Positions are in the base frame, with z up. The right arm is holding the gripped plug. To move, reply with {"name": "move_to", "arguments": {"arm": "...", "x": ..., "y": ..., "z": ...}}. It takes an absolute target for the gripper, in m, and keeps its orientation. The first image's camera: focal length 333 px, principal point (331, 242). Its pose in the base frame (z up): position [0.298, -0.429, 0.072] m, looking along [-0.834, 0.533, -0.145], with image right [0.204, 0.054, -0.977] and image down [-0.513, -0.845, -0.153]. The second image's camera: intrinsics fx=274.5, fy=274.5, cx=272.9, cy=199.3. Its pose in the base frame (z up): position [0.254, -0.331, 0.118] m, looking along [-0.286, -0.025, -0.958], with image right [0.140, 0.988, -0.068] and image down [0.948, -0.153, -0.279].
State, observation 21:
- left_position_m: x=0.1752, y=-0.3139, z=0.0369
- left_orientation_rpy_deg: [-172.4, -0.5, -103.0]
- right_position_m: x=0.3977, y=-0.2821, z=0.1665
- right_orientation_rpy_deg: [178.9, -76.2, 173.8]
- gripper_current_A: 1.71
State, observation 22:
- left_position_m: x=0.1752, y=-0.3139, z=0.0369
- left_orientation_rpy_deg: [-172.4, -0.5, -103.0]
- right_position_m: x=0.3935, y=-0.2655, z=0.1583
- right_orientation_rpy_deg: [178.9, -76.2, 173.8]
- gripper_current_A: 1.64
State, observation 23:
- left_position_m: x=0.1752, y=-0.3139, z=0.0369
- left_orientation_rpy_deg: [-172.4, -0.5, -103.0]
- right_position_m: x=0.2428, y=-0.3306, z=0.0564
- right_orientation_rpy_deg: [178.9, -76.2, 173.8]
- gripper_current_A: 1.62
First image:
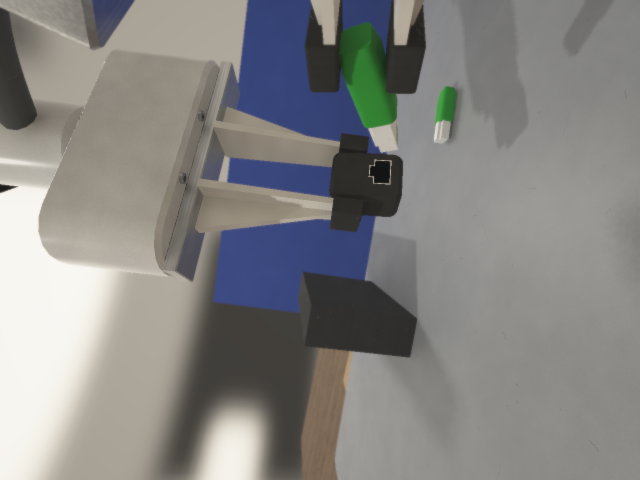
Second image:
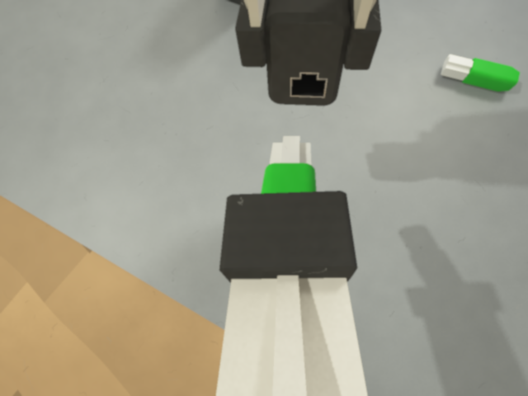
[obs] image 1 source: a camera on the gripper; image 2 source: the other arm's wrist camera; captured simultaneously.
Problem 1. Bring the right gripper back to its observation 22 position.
{"name": "move_to", "arguments": {"arm": "right", "x": 0.3935, "y": -0.2655, "z": 0.1583}}
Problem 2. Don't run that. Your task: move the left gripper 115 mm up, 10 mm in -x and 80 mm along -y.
{"name": "move_to", "arguments": {"arm": "left", "x": 0.1652, "y": -0.3939, "z": 0.1519}}
